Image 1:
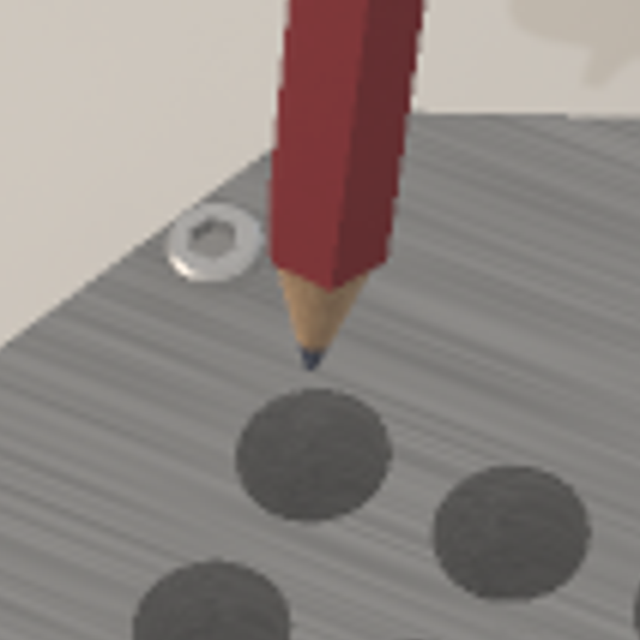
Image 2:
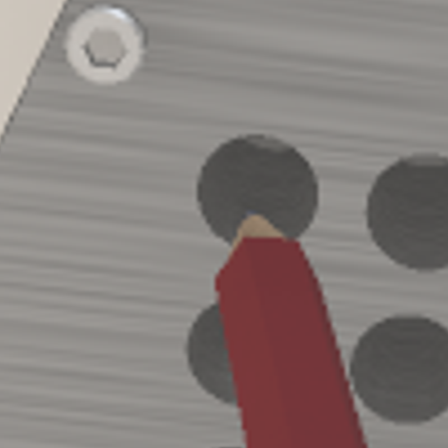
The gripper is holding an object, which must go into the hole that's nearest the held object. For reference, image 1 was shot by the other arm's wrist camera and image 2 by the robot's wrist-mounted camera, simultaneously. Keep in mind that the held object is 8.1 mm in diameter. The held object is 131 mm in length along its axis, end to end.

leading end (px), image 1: [311, 366]
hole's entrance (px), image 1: [313, 455]
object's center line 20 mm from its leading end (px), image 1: [331, 199]
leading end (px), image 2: [251, 214]
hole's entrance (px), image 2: [257, 194]
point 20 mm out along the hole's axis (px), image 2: [242, 281]
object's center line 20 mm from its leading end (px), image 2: [272, 301]
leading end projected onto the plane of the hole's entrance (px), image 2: [257, 177]
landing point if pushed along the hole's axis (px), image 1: [321, 437]

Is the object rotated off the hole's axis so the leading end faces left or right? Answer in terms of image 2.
left

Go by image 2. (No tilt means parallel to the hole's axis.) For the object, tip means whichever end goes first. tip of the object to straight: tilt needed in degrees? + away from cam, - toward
-3°

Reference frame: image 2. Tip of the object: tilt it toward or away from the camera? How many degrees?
Toward, 3°

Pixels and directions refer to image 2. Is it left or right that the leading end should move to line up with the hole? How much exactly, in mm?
0 mm

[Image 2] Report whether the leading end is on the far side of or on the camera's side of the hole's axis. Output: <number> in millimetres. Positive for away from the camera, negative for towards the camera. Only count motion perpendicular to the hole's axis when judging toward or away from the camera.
-1

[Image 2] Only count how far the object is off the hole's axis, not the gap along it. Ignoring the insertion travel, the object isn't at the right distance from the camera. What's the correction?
Move it farther from the camera.

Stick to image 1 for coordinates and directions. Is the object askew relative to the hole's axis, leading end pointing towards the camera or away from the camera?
away

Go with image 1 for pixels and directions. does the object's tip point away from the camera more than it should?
yes
